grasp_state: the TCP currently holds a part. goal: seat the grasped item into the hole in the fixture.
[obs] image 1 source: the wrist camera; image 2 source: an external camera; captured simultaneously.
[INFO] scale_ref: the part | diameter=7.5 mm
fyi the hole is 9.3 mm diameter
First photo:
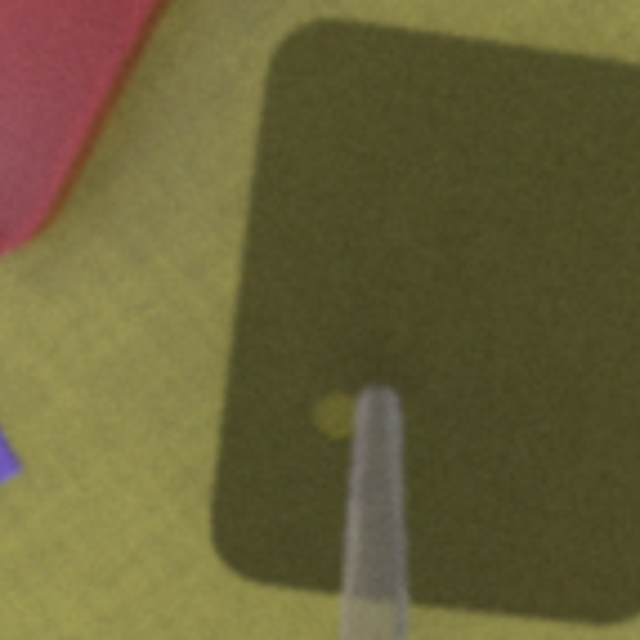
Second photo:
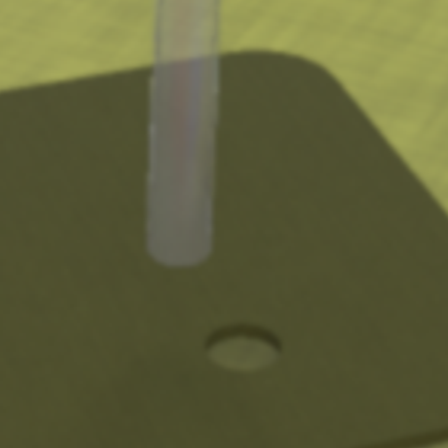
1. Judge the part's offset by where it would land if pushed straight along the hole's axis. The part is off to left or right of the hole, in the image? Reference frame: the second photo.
Left
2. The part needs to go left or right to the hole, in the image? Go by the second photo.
Right
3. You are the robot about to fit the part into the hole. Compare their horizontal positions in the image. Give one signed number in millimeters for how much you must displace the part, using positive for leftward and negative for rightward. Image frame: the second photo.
-7.9 mm
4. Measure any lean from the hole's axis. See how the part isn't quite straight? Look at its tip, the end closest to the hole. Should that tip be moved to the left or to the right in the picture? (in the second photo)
Right
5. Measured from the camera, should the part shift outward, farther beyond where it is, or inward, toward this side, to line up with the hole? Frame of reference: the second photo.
Inward
